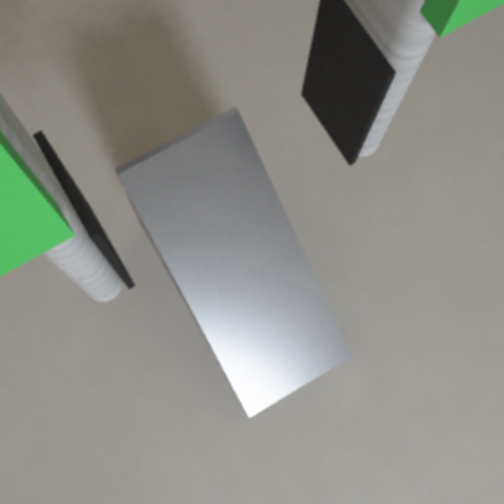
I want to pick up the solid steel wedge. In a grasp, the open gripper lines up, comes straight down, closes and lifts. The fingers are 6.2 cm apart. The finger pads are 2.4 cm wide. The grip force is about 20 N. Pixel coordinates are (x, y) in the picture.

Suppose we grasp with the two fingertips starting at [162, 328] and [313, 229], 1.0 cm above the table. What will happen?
It's held firmly, and lifts cleanly.
